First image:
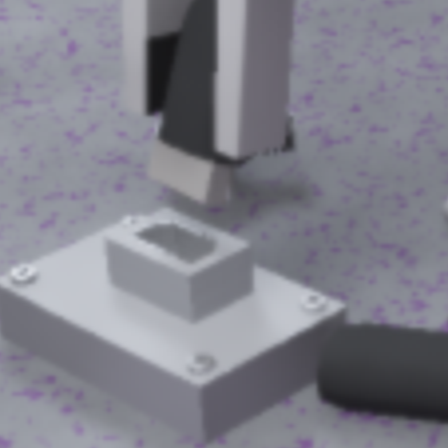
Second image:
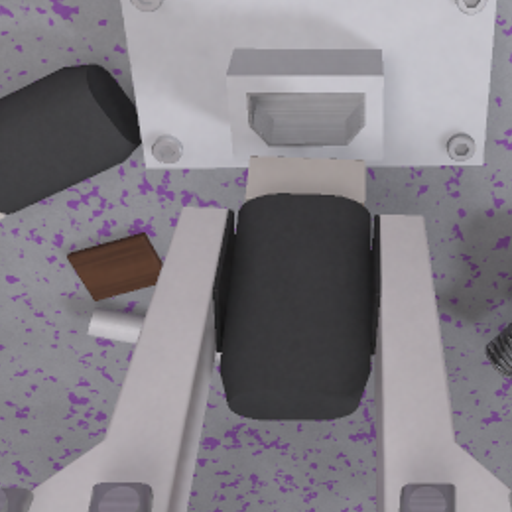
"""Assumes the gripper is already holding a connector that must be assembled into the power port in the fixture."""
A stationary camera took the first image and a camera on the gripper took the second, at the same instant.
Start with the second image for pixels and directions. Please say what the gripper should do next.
Swing the connector's back end 22° to the near side, pivoting on its tip. Roll it 3° counterclockwise, as seen from its back end. Shift the connector 1 mm left and 6 mm to the near side. Then guide it straight in.
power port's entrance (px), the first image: (177, 240)
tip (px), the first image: (192, 191)
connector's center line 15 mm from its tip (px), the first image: (206, 130)
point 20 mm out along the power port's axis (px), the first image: (170, 163)
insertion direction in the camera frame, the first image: [0.03, 0.90, 0.43]
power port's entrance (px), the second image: (307, 119)
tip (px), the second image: (308, 173)
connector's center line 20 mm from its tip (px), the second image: (302, 263)
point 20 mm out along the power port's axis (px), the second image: (302, 172)
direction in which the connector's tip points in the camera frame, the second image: [-0.04, -0.78, 0.62]
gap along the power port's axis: 10 mm
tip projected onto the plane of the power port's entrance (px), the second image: (310, 146)
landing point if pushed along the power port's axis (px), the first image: (195, 230)
